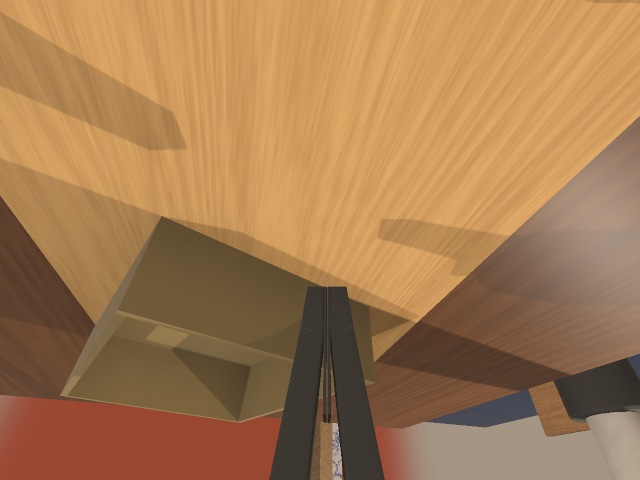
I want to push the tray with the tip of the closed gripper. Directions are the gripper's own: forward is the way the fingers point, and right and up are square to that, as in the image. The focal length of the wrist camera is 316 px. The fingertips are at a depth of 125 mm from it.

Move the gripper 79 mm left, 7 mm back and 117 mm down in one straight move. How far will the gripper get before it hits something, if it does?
About 43 mm
